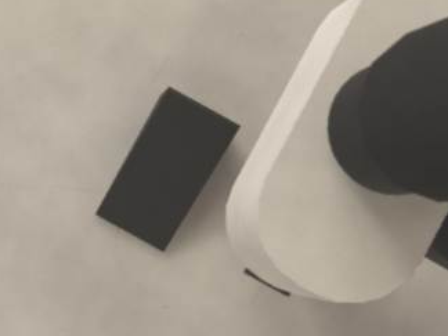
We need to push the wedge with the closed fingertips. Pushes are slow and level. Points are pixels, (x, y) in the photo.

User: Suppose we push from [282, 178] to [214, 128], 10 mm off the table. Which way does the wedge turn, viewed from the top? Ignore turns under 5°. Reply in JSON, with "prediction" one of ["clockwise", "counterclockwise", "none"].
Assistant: {"prediction": "counterclockwise"}
